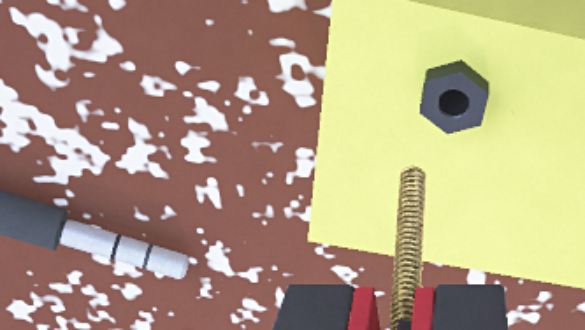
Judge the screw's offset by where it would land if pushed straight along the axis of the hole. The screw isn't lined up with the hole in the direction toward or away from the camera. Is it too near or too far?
Too near
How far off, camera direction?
2.8 mm too close to the camera.
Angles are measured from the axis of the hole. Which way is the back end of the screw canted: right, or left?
It's canted right.
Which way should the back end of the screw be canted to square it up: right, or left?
It should be canted left.
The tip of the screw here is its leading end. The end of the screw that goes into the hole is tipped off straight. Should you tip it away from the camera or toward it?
away
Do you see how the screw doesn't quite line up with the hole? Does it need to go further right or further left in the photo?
It needs to go further right.
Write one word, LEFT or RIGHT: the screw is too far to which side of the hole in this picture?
LEFT
